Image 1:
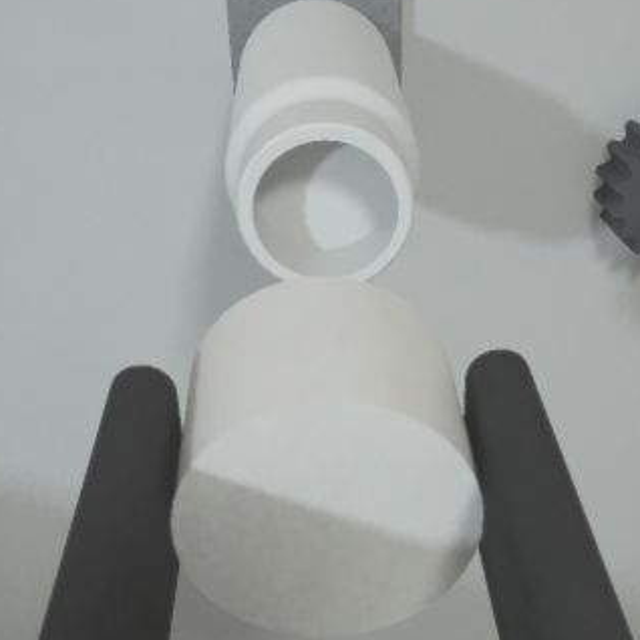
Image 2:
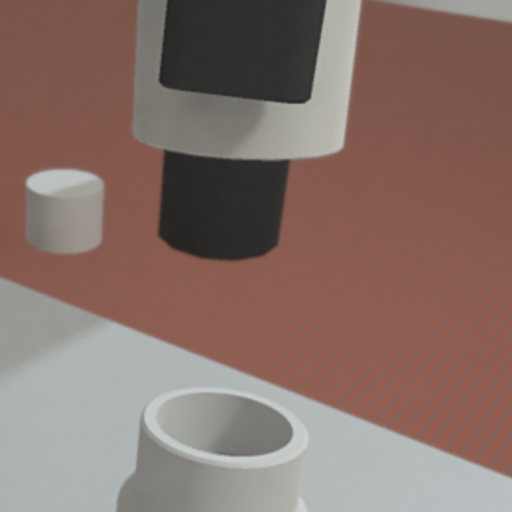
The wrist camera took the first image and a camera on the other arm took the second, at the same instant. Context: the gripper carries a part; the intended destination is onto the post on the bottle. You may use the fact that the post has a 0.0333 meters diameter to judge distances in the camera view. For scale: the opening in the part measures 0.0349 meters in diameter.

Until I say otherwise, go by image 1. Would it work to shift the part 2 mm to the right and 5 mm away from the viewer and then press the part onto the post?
No. That move goes the wrong way. Swing the part's back end 2° toward the viewer, pivoting on its leading end. Move the part 2 mm to the right and 5 mm toward the viewer. Then guide it straight on.
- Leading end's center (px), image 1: [321, 392]
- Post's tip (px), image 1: [325, 212]
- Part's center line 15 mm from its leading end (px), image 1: [325, 455]
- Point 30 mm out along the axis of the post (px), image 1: [330, 283]
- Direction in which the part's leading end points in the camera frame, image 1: [-0.06, -0.59, 0.81]
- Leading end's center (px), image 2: [236, 138]
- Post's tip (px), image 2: [224, 422]
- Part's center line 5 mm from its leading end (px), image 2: [238, 111]
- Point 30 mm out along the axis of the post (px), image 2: [243, 280]
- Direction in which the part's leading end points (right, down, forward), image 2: [-0.04, 0.94, 0.35]
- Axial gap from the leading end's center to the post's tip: 56 mm
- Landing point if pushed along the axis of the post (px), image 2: [202, 413]
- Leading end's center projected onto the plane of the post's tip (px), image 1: [314, 235]
